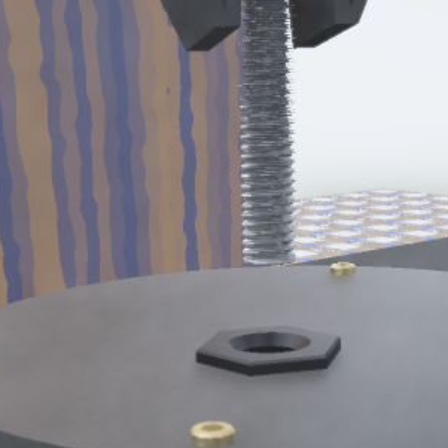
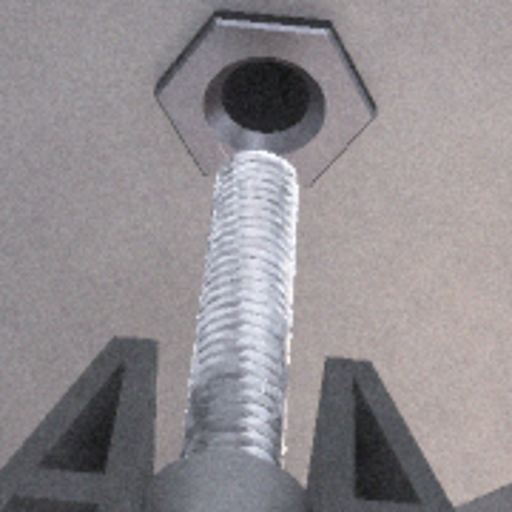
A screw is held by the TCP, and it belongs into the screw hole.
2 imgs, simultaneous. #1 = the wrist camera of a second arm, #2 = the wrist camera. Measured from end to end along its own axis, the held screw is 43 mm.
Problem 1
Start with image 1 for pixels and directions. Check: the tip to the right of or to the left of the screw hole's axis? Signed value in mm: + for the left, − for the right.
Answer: -0.1
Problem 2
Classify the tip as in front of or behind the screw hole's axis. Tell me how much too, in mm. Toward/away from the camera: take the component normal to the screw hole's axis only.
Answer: 0.4 mm in front
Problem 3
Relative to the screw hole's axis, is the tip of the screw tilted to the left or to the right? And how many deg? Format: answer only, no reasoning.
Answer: 0.0°
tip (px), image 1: (269, 261)
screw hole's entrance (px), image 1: (269, 342)
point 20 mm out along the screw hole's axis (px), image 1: (267, 203)
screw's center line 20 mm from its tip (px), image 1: (267, 111)
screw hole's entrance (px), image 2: (264, 107)
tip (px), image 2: (257, 180)
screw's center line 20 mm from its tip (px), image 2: (243, 338)
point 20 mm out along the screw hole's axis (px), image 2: (252, 241)
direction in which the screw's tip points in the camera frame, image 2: [0.05, -0.47, 0.88]
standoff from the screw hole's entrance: 12.1 mm
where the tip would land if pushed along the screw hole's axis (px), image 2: (264, 104)
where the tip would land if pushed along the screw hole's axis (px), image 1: (270, 343)
